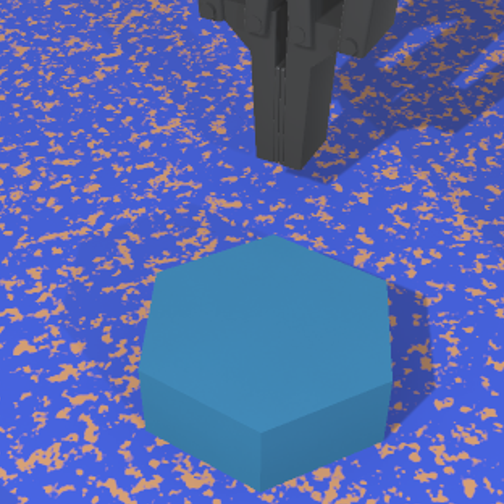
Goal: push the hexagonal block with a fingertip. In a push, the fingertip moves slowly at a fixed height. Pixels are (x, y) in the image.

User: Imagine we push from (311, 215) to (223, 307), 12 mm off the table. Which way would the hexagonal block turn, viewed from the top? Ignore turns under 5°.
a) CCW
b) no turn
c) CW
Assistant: a
